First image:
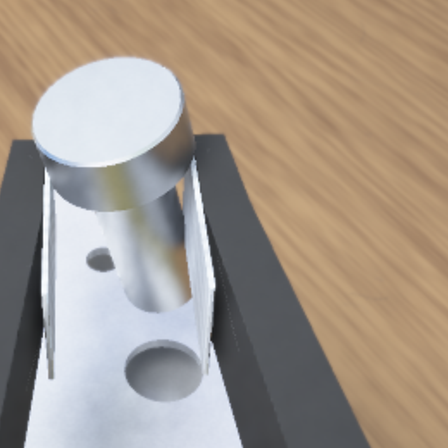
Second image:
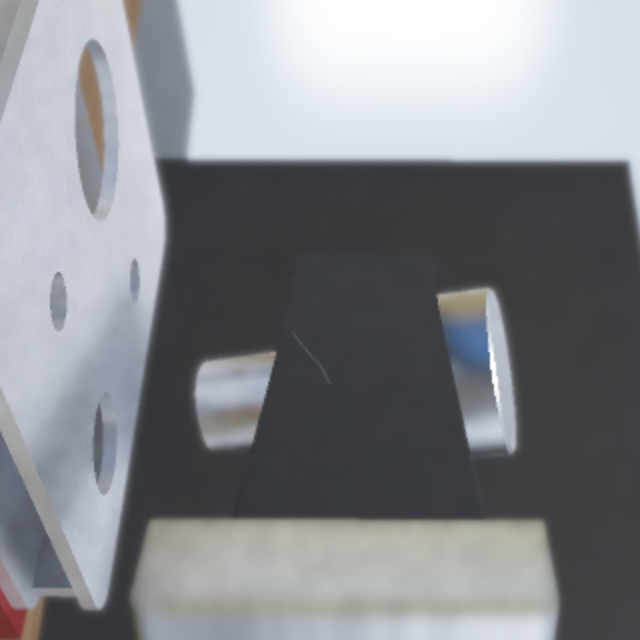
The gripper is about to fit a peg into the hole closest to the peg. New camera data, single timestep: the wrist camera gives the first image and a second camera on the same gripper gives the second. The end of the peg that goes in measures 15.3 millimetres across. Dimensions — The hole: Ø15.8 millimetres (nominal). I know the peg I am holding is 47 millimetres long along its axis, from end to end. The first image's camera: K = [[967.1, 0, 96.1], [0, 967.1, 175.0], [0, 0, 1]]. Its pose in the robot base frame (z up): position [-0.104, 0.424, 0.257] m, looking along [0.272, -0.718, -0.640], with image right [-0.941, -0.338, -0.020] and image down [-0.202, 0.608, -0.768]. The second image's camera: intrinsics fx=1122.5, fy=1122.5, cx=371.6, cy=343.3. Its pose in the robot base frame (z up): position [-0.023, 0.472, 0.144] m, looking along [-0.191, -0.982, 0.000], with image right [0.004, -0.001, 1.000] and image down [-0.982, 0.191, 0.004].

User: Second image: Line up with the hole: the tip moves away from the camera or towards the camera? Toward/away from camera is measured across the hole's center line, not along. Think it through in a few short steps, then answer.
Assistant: The second image: tip at x=213, y=407, hole at x=105, y=443
The first image: tip at x=161, y=281, hole at x=163, y=369
Let g be the gap along the axis, d the offset away from the second image's camera, and s the offset downward in the second image
s ≈ -5.7 mm
In the second image it looks 16.8 mm out along the axis: 0.97 g + 0.23 d = 16.8
In the first image it looks 17.2 mm out along the axis: 0.63 g + 0.67 d - 0.39 s = 17.2
Solving: g = 15.5 mm, d = 7.8 mm
Final answer: towards

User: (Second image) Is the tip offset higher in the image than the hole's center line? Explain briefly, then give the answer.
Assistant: Tip at x=213, y=407, hole at x=105, y=443
Gap along the axis ≈ 15.5 mm
Pushed straight in, it lands at x=117, y=407
Its miss has a component of 36.1 px up in the image
Scale that way ≈ 6.32 px/mm
Offset = 36.1 / 6.32 = 5.7 mm
Final answer: yes

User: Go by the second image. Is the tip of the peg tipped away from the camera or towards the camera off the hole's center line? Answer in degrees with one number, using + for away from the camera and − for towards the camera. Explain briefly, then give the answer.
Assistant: If it were straight, the peg would be seen about 82° from end-on
It's seen about 70° from end-on
Its rear end leans 82 - 70 = 12° towards the camera, so its tip points away from the camera
Final answer: +12

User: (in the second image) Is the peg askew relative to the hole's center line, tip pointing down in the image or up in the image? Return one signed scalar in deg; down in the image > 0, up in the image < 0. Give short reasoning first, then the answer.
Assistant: Tip at x=213, y=407
30 mm back along its center line: x=393, y=384
If it were straight, that would be at x=398, y=408
The difference has a component of 22.9 px up in the image
At about 6.27 px/mm, that's 22.9 / 6.27 = 3.7 mm
Its rear end leans asin(3.7 / 30) = 7° that way, so its tip points down in the image
Final answer: +7

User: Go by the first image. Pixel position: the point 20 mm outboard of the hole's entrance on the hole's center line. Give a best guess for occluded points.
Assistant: x=166, y=301

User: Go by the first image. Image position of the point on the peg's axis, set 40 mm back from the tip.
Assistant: x=115, y=139

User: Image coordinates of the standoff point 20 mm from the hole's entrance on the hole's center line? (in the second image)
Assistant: x=234, y=444

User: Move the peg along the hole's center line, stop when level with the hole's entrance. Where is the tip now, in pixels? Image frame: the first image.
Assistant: x=160, y=333

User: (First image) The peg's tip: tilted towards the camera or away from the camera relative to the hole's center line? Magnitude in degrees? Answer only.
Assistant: away, 7°

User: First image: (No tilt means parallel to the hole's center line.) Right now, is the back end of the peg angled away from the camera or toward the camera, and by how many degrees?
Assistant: Toward the camera, 7 degrees
